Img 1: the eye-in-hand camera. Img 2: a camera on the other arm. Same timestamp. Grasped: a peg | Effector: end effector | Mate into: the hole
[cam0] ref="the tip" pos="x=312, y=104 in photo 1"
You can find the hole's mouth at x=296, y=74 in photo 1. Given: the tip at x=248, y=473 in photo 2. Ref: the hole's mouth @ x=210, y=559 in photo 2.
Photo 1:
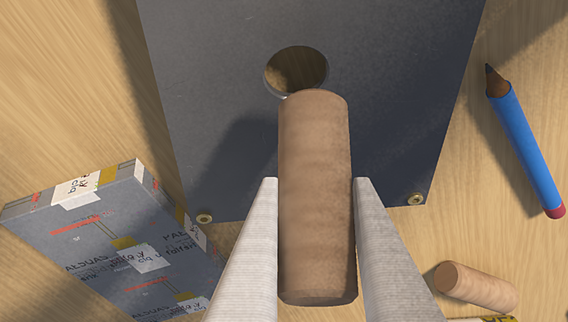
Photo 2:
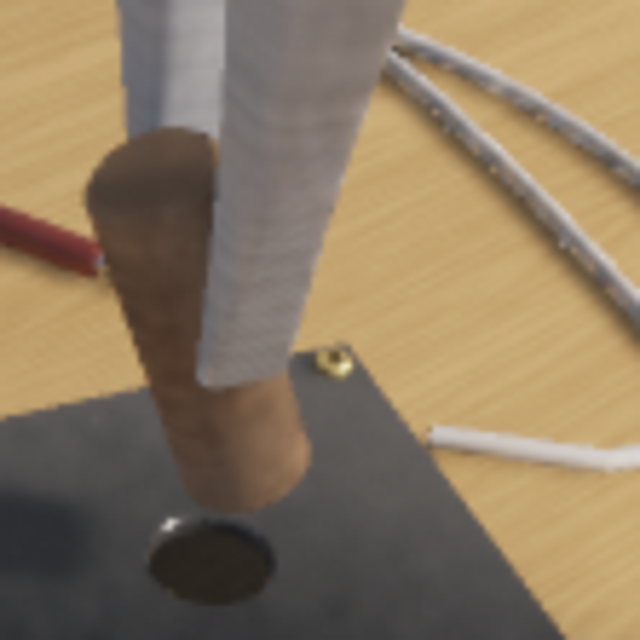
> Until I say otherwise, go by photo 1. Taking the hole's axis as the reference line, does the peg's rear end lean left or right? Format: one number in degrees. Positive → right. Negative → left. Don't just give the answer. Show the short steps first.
Tip at x=312, y=104
50 mm back along its center line: x=317, y=285
If it were straight, that would be at x=345, y=256
The difference has a component of 33.7 px left
At about 4.43 px/mm, that's 33.7 / 4.43 = 7.6 mm
Its rear end leans asin(7.6 / 50) = 9° that way, so its tip points right
Final answer: -9
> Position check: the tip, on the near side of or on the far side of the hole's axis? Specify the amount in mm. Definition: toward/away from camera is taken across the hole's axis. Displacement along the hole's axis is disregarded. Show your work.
Photo 1: tip at x=312, y=104, hole at x=296, y=74
Photo 2: tip at x=248, y=473, hole at x=210, y=559
Let g be the gap along the axis, d the offset away from photo 1's camera, and s the offset to the right in photo 1
s ≈ 3.0 mm
In photo 1 it looks 9.0 mm out along the axis: 0.61 g + 0.79 d - 0.01 s = 9.0
In photo 2 it looks 13.1 mm out along the axis: 0.74 g - 0.42 d - 0.52 s = 13.1
Solving: g = 18.3 mm, d = -2.7 mm
Final answer: near side, 2.7 mm
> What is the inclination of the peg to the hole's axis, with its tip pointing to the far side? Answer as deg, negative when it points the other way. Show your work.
If it were straight, the peg would be seen about 41° from end-on
It's seen about 60° from end-on
Its rear end leans 60 - 41 = 19° to the far side, so its tip points to the near side
Final answer: -19
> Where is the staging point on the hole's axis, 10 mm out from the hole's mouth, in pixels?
x=300, y=94
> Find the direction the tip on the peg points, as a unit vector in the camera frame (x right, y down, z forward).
[0.00, -0.91, 0.41]
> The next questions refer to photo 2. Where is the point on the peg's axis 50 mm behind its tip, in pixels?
x=159, y=193
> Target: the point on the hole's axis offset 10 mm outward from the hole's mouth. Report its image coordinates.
x=216, y=510
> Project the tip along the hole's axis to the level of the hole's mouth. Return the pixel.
x=234, y=565
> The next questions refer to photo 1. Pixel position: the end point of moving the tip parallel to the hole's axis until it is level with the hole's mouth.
x=304, y=65
